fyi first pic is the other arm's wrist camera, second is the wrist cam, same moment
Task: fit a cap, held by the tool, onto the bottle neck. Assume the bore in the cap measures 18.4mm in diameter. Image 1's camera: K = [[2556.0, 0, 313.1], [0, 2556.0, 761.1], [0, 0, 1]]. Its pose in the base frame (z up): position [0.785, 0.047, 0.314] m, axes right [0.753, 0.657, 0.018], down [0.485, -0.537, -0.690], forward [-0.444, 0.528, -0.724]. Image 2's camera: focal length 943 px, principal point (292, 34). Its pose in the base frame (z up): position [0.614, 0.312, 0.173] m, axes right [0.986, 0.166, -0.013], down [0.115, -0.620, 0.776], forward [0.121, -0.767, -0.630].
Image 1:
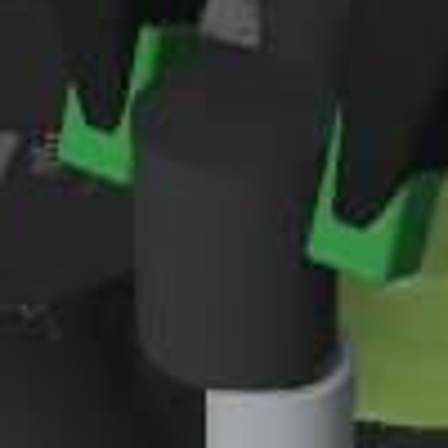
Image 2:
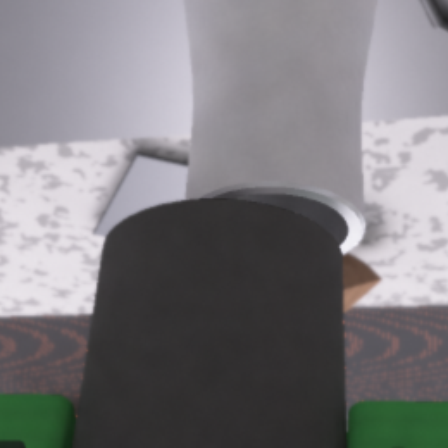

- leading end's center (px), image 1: (238, 332)
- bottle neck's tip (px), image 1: (281, 351)
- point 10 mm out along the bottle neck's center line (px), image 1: (281, 281)
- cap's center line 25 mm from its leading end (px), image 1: (237, 148)
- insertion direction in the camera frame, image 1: [-0.02, 0.69, 0.72]
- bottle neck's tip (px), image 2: (273, 230)
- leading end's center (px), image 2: (223, 255)
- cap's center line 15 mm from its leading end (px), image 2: (213, 413)
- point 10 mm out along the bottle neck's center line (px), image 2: (271, 330)
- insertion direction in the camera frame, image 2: [0.01, -0.78, 0.63]
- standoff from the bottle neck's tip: 1.9 mm
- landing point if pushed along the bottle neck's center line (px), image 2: (224, 238)
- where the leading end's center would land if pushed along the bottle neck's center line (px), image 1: (238, 345)

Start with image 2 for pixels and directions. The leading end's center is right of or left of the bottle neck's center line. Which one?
left

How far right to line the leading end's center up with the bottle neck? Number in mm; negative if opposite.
4.8

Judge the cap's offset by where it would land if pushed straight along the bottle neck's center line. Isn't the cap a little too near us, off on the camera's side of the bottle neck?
No

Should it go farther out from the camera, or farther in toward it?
Farther in toward the camera, 2.0 mm.

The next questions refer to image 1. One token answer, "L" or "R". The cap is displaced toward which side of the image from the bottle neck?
L
